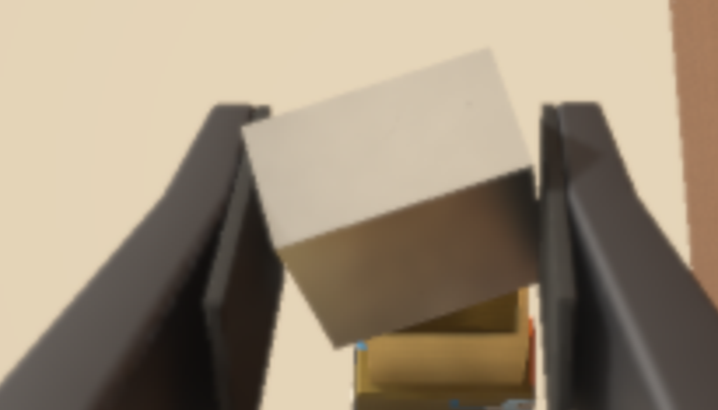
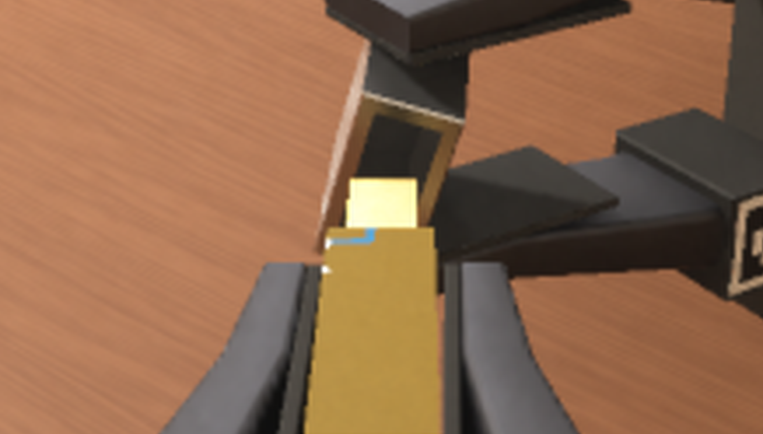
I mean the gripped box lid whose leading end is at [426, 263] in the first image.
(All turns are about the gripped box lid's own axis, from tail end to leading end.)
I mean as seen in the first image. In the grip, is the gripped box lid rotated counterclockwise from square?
Yes

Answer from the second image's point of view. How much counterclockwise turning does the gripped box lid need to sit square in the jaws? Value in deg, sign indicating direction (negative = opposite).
17
